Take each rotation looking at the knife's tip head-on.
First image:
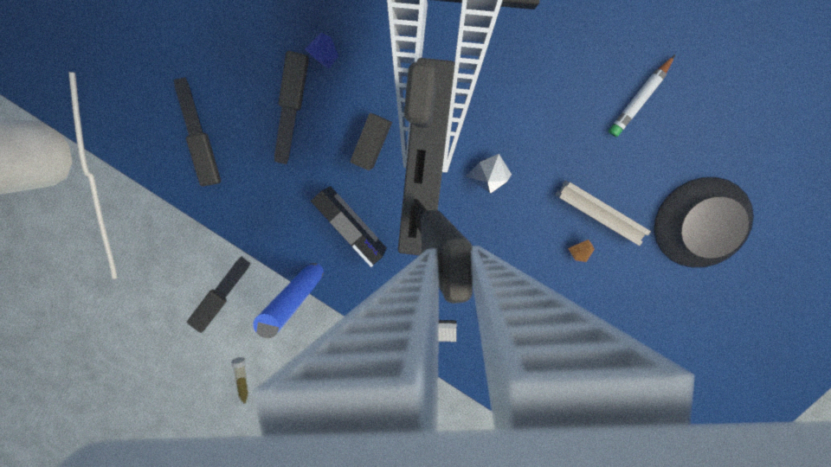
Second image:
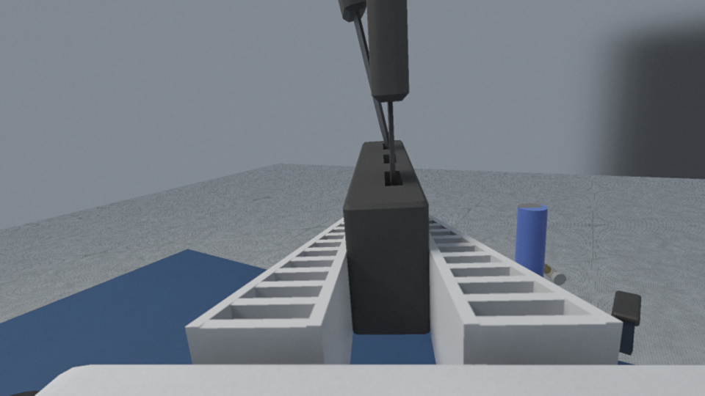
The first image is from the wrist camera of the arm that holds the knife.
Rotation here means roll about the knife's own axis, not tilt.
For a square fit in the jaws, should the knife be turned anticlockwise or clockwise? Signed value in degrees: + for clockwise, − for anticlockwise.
3
